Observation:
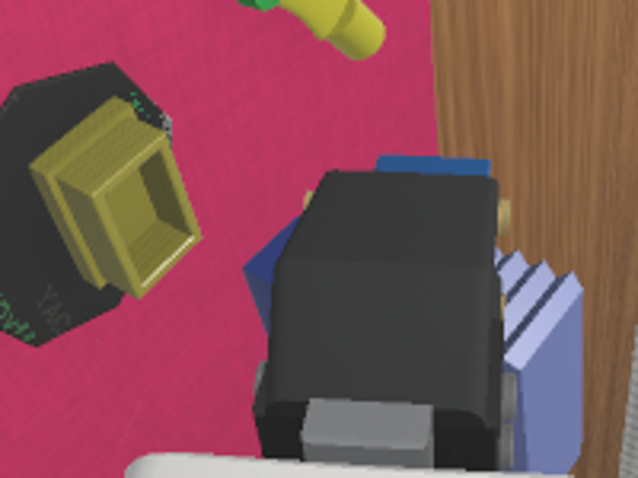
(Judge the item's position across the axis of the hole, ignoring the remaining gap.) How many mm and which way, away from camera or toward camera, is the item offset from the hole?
2.0 mm away from the camera.

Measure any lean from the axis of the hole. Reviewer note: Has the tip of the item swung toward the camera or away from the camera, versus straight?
The tip has swung 3° away from the camera.

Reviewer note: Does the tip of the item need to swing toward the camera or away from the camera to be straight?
The tip needs to swing 3° toward the camera.

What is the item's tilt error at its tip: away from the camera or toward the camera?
The tip is off by 3° away from the camera.

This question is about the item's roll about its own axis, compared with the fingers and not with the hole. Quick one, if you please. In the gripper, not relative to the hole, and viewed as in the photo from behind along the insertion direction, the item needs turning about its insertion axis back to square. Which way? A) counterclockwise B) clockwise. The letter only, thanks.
B

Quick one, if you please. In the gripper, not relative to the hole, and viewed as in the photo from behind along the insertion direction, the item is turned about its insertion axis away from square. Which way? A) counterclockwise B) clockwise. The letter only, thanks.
A
